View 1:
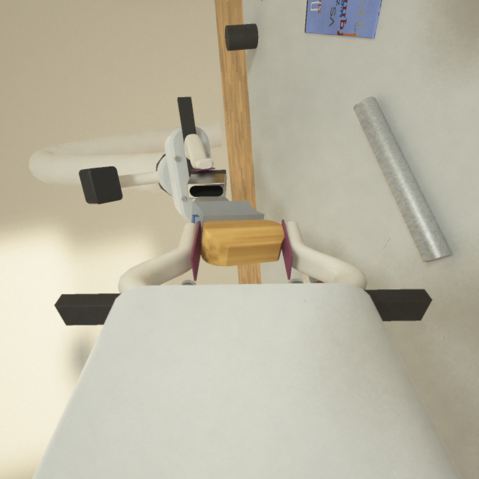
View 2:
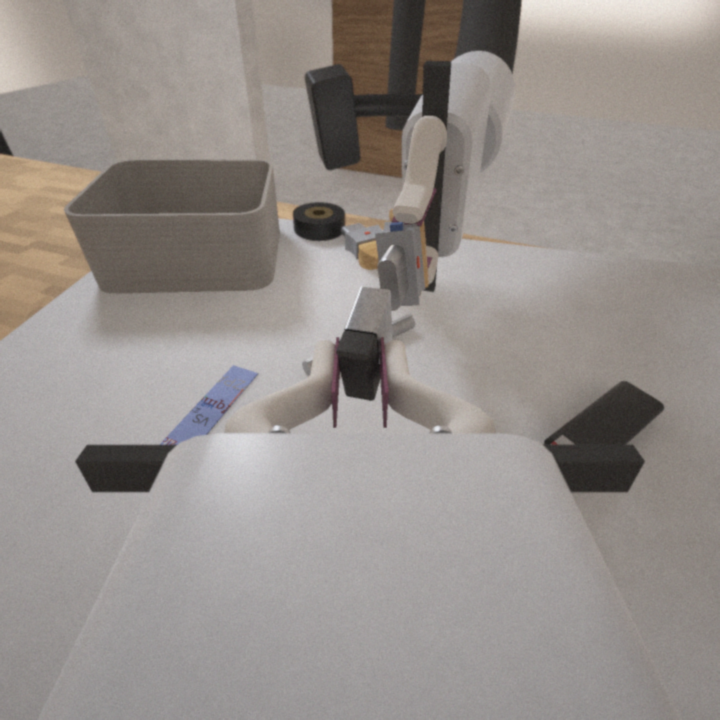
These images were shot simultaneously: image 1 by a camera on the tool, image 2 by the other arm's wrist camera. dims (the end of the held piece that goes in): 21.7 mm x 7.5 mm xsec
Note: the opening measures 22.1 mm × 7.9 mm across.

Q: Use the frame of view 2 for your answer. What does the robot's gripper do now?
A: Tilt the held piece's back end 4.9° left and 21.3° closer to the camera, pivoting on its leading end. Turn it 10.0° counterclockwise, as seen from its back end. Move the held piece 1.0 mm left and 4.0 mm closer to the camera. Then guide it straight in.

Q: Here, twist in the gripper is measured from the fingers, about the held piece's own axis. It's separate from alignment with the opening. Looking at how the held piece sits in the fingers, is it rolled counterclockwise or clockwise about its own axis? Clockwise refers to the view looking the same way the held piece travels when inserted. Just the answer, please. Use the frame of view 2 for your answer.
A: clockwise
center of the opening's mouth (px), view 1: [206, 191]
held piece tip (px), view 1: [210, 202]
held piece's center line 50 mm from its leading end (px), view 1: [243, 241]
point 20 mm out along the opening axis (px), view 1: [203, 203]
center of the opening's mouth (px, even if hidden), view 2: [377, 313]
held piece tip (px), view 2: [388, 286]
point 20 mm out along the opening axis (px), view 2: [389, 275]
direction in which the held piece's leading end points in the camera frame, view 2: [-0.26, 0.51, -0.82]
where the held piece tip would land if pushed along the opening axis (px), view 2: [377, 321]
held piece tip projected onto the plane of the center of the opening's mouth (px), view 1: [212, 190]
